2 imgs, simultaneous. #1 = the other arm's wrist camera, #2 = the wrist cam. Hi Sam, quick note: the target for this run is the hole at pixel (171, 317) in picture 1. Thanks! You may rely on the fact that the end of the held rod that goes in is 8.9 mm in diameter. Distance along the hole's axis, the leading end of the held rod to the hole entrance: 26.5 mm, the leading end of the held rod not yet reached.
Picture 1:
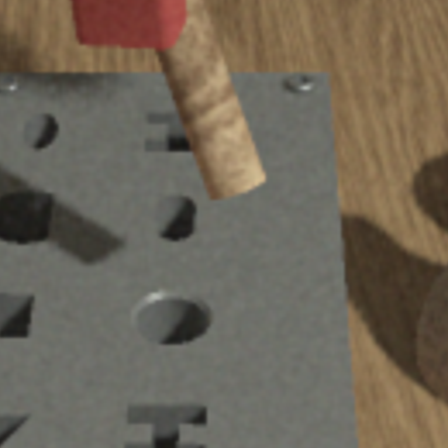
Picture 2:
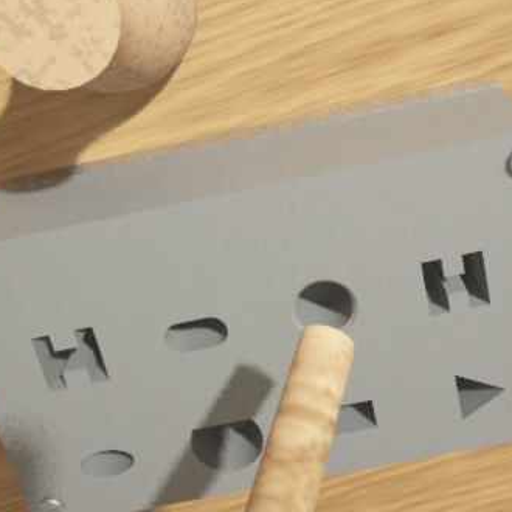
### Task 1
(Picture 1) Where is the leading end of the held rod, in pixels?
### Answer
(237, 187)
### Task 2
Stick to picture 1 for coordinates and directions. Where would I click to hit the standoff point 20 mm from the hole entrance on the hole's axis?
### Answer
(170, 219)
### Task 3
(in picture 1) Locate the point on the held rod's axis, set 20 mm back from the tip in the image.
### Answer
(191, 61)
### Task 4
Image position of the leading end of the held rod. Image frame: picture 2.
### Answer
(327, 341)
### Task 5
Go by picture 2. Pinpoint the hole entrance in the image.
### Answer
(324, 309)
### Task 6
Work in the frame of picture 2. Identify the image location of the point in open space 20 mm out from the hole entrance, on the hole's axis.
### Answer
(332, 370)
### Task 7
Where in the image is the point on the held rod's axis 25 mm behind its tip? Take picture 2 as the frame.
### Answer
(282, 499)
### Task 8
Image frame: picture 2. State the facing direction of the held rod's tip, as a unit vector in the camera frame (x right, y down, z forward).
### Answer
[0.30, -0.66, 0.69]
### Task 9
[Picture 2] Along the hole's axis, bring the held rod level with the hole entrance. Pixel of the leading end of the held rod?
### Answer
(317, 264)
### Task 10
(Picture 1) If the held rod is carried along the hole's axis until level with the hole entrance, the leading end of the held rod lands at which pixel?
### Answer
(233, 320)
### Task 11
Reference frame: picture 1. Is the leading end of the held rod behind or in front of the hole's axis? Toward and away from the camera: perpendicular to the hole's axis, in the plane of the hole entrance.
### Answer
In front
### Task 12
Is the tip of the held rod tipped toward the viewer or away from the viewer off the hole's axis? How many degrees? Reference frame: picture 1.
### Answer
Toward, 25 deg
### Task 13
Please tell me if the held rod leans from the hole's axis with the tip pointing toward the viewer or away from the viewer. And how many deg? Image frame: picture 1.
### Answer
Toward, 25 deg
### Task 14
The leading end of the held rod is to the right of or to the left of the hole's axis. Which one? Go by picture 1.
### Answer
Right
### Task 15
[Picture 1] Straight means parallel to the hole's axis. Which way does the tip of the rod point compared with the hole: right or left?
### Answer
Right
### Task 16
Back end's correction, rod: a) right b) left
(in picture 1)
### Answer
a
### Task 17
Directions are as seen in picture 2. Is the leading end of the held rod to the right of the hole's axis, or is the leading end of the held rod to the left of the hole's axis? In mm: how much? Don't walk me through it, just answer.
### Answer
0 mm
